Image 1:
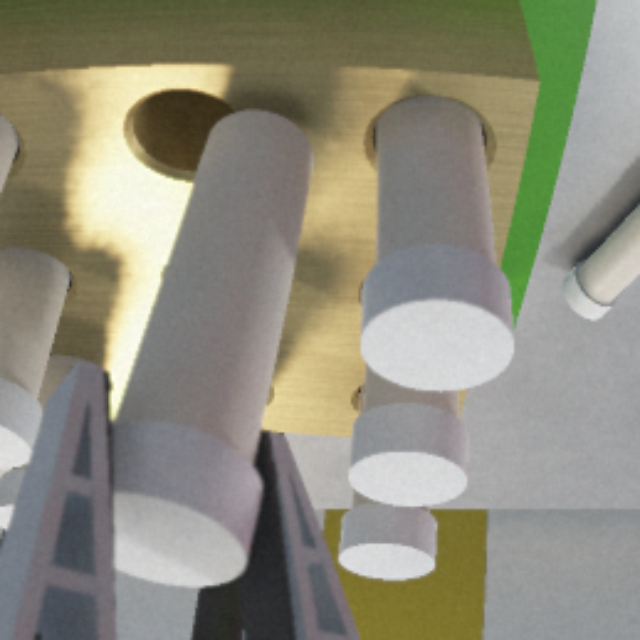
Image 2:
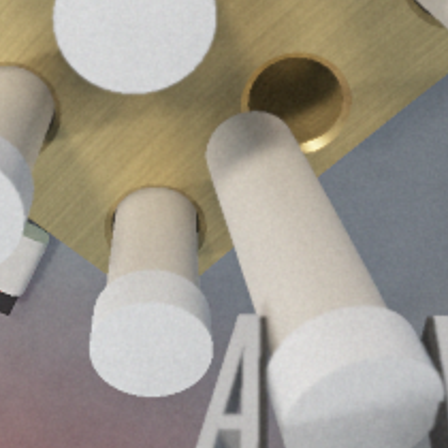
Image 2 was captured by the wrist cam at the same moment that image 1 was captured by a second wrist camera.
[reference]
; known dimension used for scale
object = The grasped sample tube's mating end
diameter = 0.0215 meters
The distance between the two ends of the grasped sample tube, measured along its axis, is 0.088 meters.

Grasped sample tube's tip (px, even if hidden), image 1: (260, 151)
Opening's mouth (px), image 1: (187, 137)
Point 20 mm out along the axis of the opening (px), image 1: (172, 207)
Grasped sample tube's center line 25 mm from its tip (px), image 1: (239, 233)
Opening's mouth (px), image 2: (296, 104)
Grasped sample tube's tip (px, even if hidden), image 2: (249, 150)
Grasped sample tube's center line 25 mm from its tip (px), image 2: (273, 202)
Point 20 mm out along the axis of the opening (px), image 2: (309, 138)
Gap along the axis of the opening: 3.6 mm
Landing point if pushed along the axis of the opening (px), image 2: (248, 143)
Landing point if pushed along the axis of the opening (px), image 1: (262, 139)

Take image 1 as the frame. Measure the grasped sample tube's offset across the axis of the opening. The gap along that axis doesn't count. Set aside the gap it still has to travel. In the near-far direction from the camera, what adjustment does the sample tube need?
Move it farther from the camera.

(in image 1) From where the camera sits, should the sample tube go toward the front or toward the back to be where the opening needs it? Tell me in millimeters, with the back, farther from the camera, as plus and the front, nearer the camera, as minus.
+3.0 mm

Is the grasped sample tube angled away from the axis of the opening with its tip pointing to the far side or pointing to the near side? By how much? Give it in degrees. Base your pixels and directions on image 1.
5° to the far side

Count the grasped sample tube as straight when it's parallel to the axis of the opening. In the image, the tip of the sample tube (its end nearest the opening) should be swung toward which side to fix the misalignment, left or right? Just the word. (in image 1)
left
